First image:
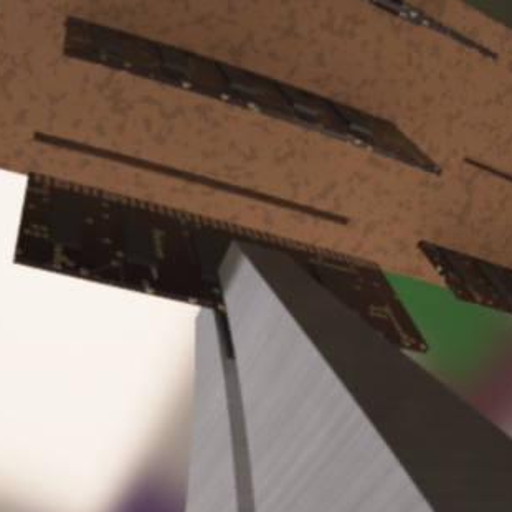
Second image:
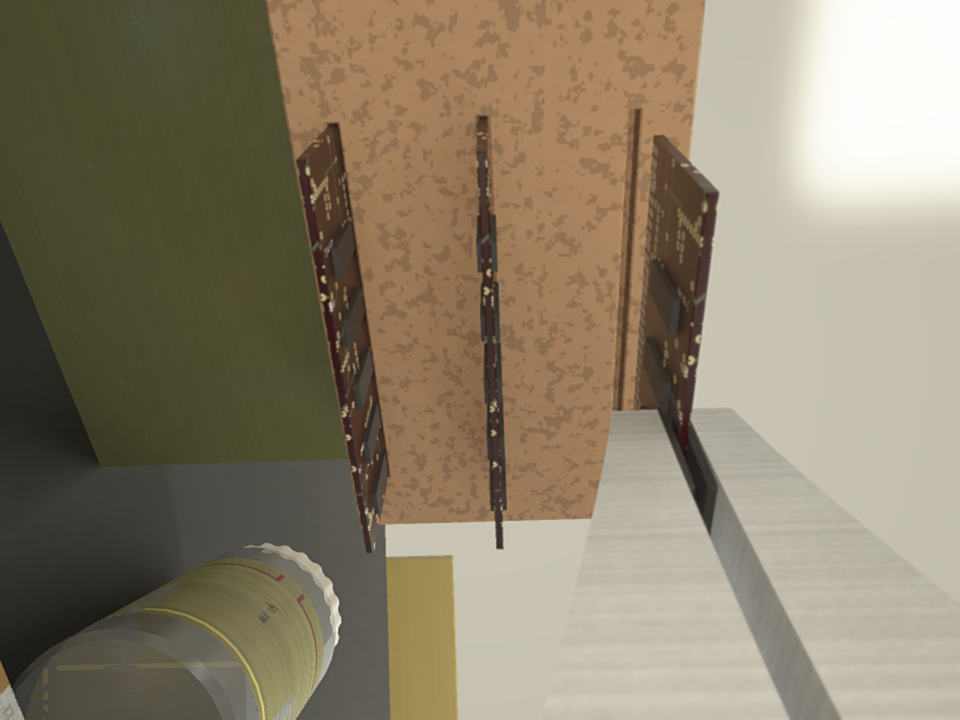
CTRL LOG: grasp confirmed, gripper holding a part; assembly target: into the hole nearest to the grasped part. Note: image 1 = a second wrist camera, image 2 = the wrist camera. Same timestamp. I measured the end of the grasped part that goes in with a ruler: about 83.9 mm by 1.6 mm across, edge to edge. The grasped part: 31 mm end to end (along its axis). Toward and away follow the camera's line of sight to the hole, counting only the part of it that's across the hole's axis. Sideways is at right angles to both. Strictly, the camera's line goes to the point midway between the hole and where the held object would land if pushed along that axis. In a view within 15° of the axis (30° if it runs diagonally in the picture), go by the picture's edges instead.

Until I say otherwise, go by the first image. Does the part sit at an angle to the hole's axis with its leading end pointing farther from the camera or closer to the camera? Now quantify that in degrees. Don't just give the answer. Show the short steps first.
Leading end at x=218, y=222
10 mm back along its center line: x=227, y=248
If it were straight, that would be at x=227, y=248
The difference has a component of 0.1 px farther from the camera
At about 4.06 px/mm, that's 0.1 / 4.06 = 0.0 mm
Its rear end leans asin(0.0 / 10) = 0° that way
Final answer: 0 deg
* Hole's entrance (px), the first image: x=204, y=181
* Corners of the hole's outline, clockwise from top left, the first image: x=40, y=132, x=346, y=217, x=342, y=224, x=38, y=141
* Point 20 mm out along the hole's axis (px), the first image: x=219, y=223
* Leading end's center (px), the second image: x=640, y=362
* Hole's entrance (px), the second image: x=622, y=316
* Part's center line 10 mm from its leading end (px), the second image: x=651, y=391
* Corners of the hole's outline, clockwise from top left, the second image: x=628, y=117, x=640, y=116, x=618, y=466, x=609, y=466
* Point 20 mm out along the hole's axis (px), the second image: x=640, y=363
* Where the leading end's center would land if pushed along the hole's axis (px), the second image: x=623, y=315
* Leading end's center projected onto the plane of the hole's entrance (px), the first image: x=204, y=181
